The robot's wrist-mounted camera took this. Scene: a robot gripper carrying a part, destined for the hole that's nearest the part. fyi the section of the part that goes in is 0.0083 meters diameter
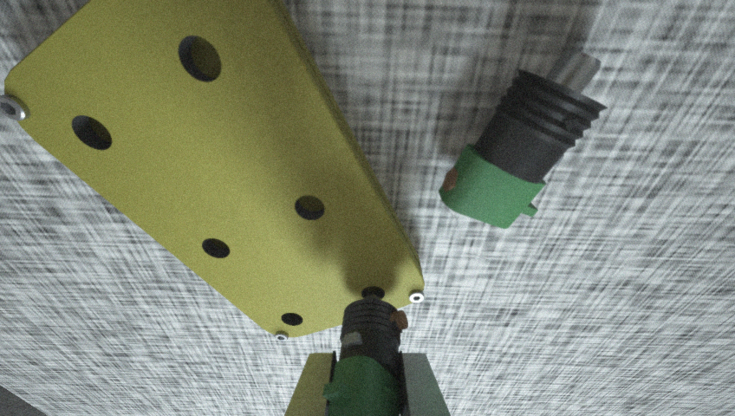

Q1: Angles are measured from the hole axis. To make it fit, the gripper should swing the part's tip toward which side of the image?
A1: Left

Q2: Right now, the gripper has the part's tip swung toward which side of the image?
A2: Right

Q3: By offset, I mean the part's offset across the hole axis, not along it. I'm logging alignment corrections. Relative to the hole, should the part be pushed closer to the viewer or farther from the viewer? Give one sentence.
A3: It should be pushed closer to the viewer.

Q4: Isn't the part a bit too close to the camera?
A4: No

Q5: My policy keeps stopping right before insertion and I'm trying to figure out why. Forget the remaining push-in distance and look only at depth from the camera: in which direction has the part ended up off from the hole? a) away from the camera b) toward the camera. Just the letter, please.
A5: a
